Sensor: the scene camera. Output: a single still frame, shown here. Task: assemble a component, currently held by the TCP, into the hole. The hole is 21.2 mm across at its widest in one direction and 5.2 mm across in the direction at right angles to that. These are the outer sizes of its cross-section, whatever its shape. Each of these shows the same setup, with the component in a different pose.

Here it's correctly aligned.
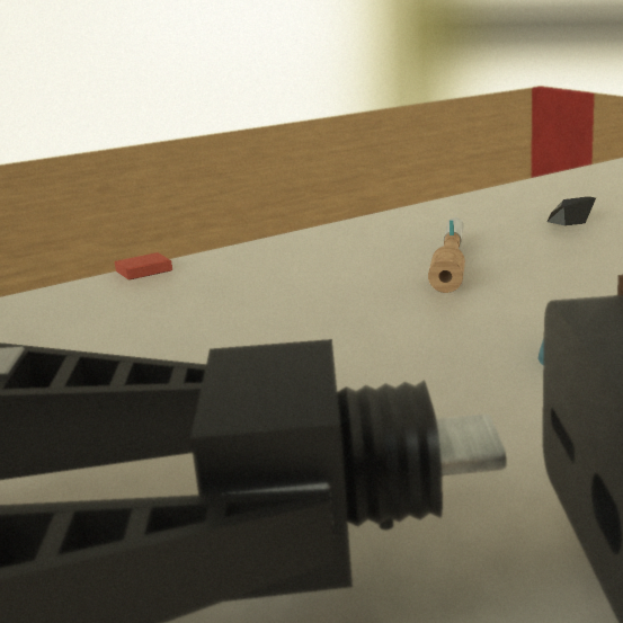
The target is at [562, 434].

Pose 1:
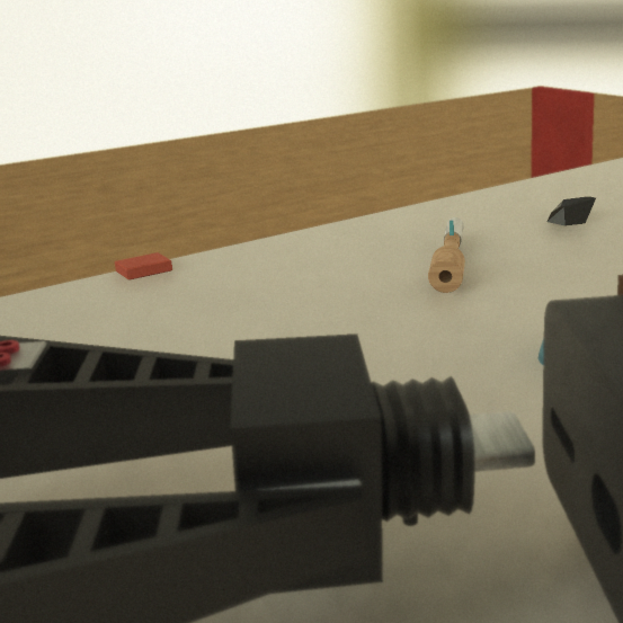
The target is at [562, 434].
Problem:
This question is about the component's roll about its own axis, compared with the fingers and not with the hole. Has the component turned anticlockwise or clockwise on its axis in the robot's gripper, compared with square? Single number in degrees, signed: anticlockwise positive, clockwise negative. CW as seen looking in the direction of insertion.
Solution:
0
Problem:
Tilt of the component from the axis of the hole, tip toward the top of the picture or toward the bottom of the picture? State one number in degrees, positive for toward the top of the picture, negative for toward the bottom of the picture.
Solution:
-1

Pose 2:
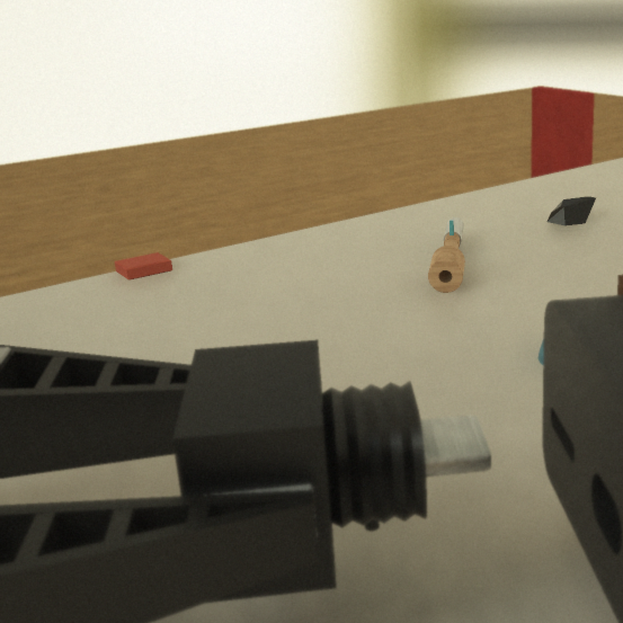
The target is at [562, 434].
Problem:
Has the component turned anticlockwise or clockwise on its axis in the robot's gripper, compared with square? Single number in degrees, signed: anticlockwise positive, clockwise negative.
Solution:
0
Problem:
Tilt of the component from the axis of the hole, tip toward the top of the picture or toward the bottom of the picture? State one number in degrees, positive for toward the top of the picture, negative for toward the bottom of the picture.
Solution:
0

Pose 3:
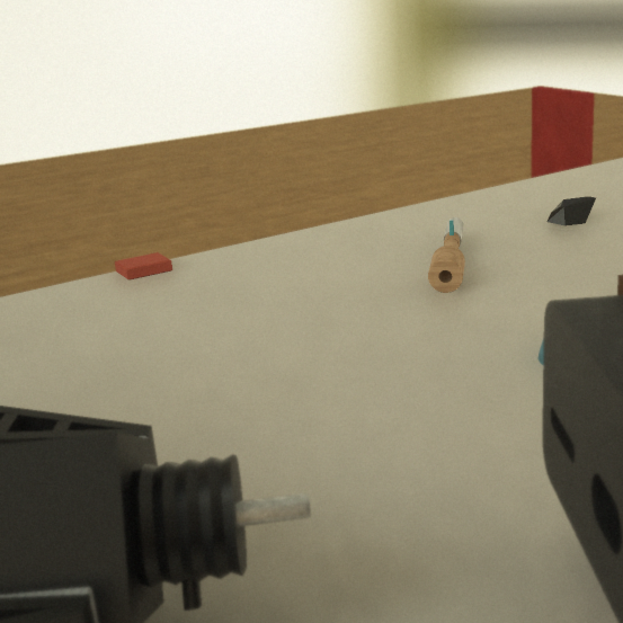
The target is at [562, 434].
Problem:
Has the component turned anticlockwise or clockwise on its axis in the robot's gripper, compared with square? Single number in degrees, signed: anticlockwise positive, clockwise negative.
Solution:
30
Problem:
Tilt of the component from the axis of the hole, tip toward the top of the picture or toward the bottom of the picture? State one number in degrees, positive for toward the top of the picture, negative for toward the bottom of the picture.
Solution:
1

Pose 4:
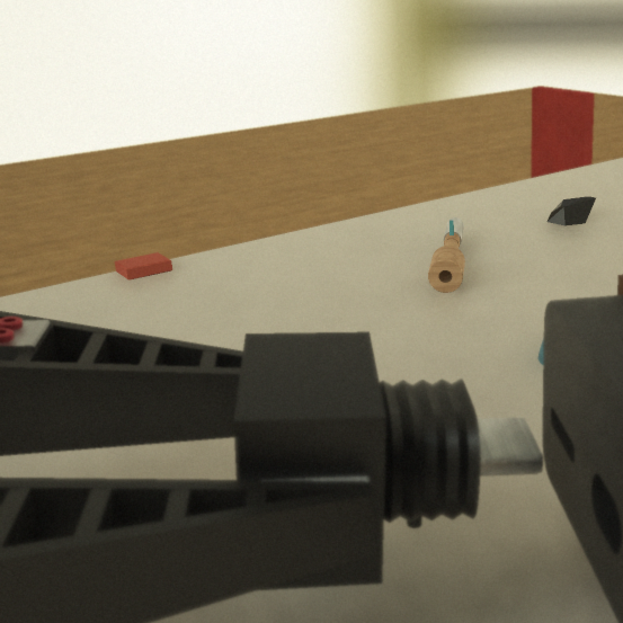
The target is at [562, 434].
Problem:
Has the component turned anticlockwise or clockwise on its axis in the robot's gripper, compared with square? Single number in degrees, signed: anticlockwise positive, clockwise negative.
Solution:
0
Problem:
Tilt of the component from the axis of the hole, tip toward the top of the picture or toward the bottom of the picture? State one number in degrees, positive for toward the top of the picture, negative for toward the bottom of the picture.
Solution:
-3

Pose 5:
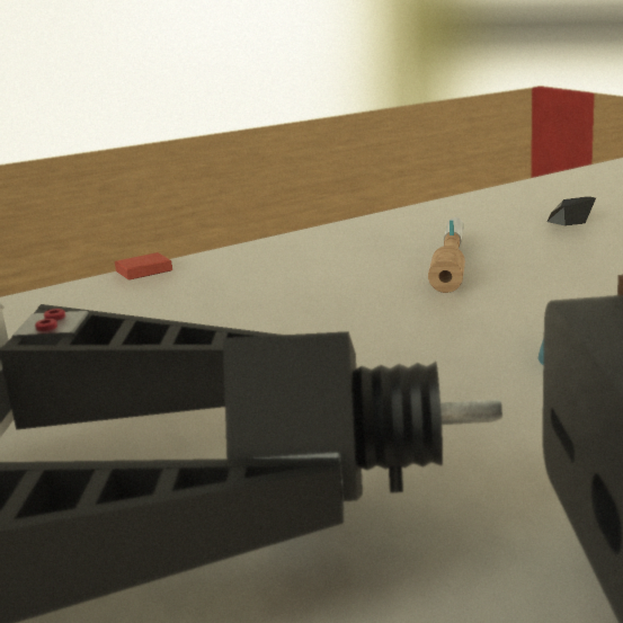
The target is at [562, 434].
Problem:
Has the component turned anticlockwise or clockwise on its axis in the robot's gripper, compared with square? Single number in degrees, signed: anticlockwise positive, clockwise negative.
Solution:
30
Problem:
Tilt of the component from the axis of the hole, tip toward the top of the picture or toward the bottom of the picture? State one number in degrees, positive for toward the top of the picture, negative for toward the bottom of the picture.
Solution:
-2

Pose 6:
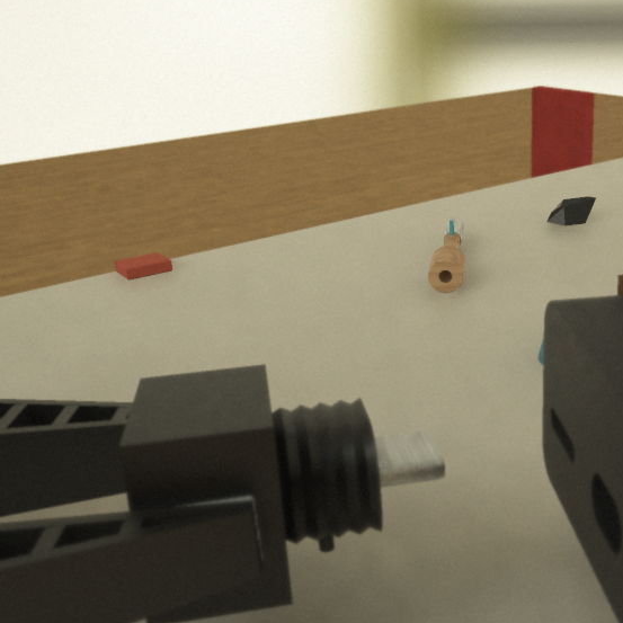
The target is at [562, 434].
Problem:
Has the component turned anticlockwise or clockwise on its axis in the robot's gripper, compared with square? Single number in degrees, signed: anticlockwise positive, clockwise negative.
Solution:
0
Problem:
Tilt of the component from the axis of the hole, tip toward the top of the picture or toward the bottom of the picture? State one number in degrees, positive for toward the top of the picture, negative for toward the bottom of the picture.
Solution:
2
